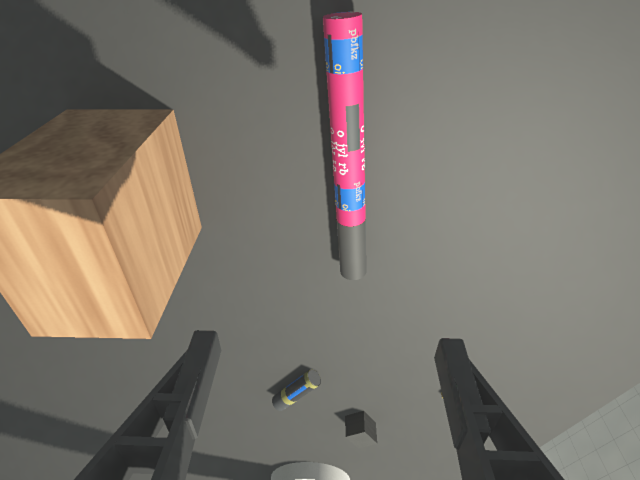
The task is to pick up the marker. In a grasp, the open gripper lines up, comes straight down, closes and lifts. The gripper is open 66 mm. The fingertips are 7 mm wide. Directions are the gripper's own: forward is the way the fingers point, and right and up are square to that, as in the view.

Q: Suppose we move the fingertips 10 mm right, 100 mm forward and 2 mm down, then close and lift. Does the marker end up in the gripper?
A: No
